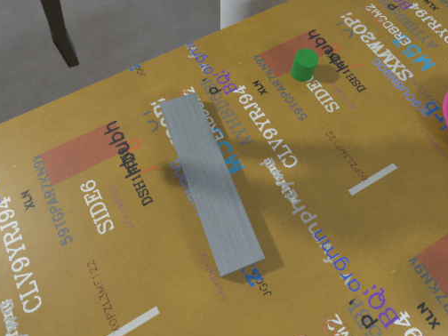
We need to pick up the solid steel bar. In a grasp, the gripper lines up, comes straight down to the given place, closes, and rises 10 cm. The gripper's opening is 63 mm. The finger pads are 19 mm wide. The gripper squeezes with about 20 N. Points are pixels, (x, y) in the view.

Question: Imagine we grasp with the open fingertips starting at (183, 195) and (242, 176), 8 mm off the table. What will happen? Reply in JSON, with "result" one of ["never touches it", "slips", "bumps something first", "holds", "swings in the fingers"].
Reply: {"result": "holds"}
